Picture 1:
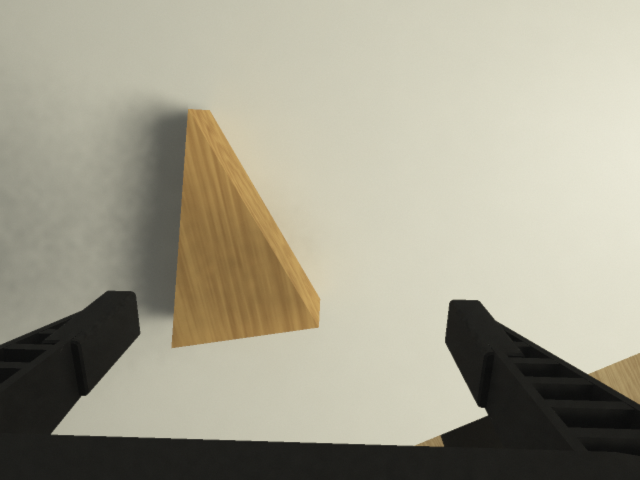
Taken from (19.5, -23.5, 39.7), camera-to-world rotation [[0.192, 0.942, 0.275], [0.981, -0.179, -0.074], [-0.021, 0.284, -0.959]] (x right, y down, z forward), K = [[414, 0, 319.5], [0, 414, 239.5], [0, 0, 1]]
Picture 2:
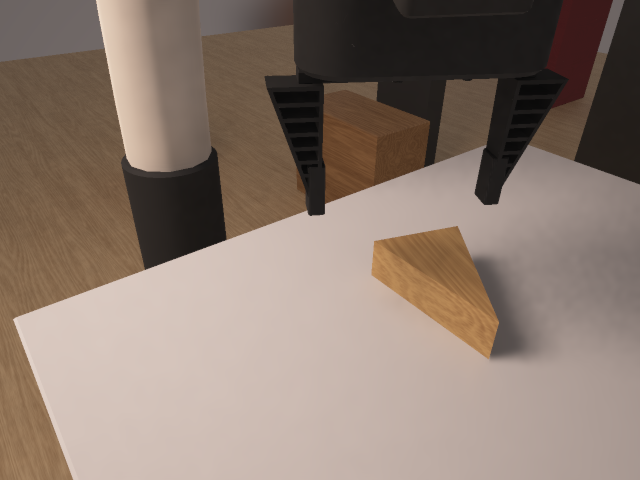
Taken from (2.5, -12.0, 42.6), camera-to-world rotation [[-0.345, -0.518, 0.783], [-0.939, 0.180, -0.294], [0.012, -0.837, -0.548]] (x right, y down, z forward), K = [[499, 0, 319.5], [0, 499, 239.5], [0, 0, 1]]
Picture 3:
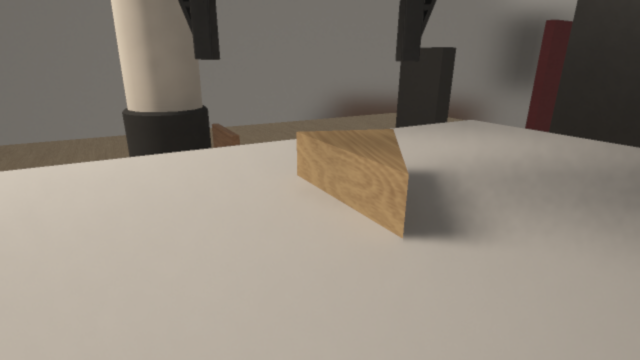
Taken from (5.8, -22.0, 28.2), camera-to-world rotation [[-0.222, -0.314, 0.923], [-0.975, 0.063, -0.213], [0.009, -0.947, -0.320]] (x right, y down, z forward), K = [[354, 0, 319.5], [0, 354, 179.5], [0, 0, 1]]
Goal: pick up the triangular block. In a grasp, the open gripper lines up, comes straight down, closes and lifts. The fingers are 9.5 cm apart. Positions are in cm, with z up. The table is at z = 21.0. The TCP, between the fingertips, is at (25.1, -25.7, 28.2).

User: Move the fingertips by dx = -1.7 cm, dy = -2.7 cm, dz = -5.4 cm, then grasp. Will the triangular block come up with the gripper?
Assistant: Yes

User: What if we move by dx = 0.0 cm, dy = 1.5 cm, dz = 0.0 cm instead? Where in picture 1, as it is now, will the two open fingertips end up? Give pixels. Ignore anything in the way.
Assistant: (186, 305) and (497, 313)

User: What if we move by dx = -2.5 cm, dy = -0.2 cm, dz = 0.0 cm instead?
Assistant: (104, 239) and (428, 246)
